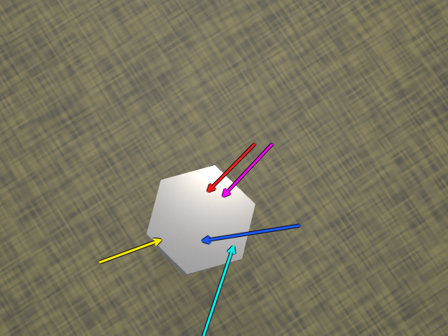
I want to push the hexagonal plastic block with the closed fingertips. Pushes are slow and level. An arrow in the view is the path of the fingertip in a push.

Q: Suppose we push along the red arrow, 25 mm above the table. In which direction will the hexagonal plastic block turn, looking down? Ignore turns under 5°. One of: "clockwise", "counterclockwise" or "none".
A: counterclockwise
